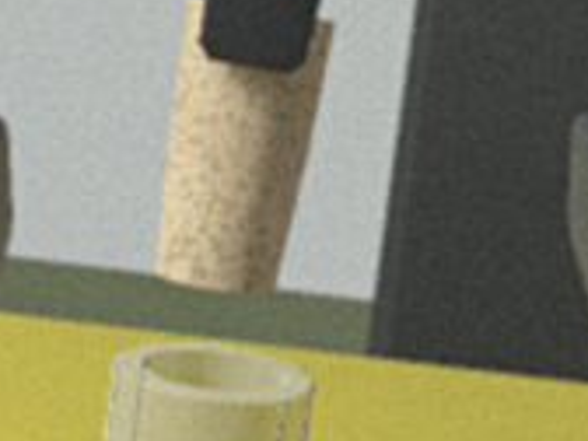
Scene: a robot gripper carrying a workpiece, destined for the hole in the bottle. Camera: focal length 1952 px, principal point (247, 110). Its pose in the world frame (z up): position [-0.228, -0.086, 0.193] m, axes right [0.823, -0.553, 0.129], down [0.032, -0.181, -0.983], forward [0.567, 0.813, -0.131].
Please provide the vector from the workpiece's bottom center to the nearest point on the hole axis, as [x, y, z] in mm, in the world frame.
[-1.2, -4.3, 0.0]
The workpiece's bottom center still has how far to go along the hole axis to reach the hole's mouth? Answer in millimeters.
10.2 mm
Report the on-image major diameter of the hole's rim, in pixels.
147 px
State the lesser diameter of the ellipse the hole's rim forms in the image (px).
39 px
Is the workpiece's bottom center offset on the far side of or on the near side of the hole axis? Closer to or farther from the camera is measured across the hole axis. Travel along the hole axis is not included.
Far side
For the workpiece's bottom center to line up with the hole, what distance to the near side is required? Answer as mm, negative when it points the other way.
4.2
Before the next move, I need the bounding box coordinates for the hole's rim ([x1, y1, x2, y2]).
[142, 349, 288, 392]
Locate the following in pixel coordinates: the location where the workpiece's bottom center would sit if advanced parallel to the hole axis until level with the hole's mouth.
(205, 359)
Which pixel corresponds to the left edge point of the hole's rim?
(142, 360)
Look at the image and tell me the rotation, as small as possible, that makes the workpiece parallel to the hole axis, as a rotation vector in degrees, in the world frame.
[3, -5, 0]
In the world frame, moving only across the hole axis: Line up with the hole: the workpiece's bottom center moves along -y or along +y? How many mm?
-y, 4.3 mm
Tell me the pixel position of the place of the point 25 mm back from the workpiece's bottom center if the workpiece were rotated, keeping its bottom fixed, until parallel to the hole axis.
(240, 87)
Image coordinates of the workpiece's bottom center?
(215, 282)
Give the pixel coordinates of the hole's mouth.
(215, 370)
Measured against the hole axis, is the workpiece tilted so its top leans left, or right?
Right
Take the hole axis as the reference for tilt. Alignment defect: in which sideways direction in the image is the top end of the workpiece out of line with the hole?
Right
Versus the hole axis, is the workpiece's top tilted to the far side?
Yes
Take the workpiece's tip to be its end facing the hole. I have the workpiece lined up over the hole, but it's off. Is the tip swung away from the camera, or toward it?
Toward the camera.
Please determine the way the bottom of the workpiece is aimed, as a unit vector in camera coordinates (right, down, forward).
[-0.17, 0.98, 0.03]
